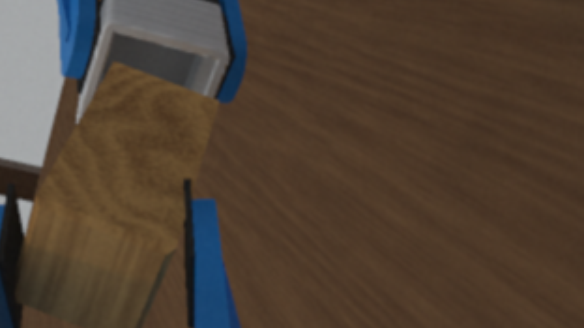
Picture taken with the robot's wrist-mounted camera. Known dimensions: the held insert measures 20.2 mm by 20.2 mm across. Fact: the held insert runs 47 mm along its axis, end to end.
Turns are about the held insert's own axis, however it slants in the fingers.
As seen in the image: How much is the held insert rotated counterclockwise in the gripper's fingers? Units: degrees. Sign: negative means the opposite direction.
-19

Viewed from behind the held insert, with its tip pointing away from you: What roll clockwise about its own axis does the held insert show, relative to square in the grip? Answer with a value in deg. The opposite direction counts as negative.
19

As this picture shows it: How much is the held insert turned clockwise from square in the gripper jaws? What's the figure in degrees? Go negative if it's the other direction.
19

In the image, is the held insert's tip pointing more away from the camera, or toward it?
away
